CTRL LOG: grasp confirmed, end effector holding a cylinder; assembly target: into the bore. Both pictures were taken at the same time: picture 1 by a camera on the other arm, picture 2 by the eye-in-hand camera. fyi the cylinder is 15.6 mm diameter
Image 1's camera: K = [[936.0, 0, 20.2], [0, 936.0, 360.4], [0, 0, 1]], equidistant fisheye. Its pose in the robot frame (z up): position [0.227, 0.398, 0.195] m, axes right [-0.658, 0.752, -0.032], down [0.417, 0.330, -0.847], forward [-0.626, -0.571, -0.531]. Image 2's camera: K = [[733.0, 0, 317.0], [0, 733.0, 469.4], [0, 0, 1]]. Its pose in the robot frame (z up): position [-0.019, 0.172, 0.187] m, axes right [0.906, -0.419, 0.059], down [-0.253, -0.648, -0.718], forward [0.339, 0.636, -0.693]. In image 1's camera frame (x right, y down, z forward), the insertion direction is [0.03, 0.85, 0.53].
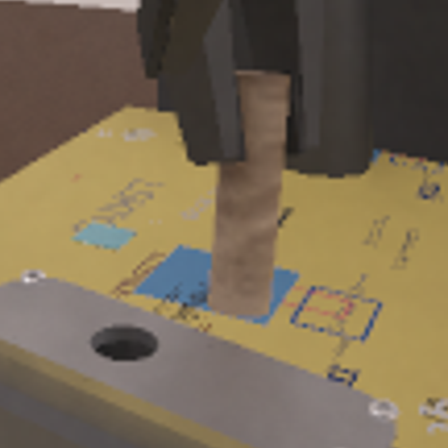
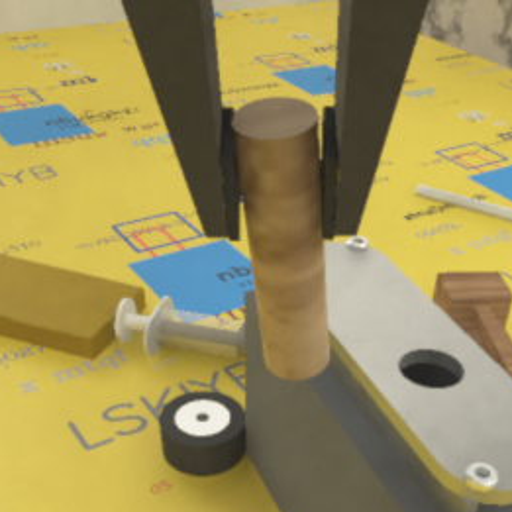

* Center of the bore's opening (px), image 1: [124, 342]
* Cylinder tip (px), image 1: [238, 307]
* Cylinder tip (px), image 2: [297, 357]
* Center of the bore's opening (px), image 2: [431, 368]
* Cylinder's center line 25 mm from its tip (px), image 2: [289, 270]
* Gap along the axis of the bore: 1 mm
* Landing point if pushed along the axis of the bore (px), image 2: [296, 361]
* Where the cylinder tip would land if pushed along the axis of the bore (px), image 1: [238, 312]
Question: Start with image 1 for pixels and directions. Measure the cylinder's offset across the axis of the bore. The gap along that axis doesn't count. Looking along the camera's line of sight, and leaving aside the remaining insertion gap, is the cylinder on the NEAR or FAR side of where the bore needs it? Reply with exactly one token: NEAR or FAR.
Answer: FAR
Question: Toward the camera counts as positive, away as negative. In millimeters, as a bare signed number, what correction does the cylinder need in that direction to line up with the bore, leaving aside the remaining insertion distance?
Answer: 19
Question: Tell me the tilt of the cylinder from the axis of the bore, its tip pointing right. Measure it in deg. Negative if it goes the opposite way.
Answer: -1
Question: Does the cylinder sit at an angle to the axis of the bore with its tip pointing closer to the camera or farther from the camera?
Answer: Closer
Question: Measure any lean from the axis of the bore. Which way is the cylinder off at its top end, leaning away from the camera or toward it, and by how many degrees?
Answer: Away from the camera, 10°
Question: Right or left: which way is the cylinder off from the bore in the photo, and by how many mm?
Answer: Right, 27 mm
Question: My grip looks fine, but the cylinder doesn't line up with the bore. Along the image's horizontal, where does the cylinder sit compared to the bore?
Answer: To the right of it.
